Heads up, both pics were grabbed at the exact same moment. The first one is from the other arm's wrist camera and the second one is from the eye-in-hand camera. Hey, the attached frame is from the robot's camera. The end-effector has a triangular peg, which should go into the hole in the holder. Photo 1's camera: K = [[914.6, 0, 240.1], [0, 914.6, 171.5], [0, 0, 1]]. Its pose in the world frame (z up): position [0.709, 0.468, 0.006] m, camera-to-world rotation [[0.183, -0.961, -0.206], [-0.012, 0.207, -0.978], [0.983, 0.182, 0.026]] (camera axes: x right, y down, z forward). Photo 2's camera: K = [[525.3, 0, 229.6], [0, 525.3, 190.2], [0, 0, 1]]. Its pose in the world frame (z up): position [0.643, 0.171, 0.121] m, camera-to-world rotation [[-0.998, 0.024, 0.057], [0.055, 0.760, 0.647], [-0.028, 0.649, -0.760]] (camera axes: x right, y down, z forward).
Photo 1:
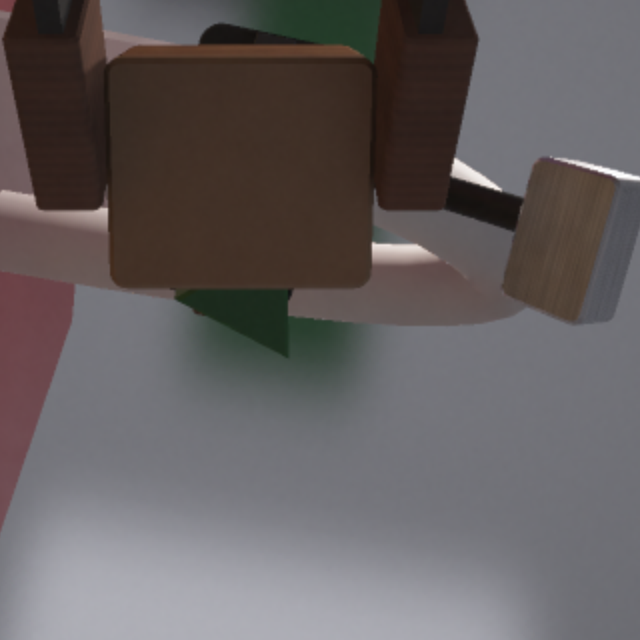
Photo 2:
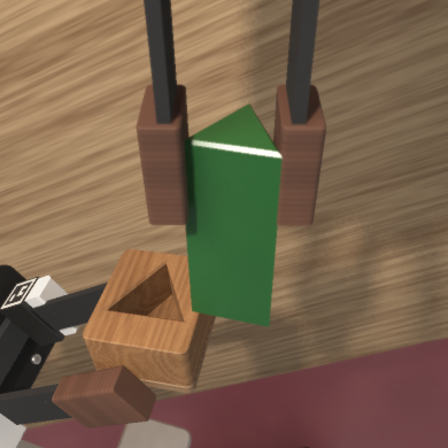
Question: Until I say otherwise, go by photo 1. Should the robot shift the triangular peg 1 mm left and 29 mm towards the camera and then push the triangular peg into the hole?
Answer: Not yet. Swing the triangular peg's back end 3° towards the camera, pivoting on its tip. Then make that move, and guide it straight in.
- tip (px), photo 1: [249, 298]
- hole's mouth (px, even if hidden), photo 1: [240, 147]
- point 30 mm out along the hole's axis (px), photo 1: [240, 120]
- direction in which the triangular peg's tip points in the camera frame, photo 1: [0.00, 0.15, -0.99]
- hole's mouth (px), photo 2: [152, 295]
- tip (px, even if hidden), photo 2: [235, 302]
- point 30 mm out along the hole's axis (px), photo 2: [137, 231]
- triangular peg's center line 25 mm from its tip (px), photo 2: [235, 248]
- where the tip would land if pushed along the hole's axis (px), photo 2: [236, 311]
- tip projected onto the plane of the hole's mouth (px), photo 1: [250, 307]
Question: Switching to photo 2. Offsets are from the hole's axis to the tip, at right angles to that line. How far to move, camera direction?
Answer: 13 mm away from the camera.
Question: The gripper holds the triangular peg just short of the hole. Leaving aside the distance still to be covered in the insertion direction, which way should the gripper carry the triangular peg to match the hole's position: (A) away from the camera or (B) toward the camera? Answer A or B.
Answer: A
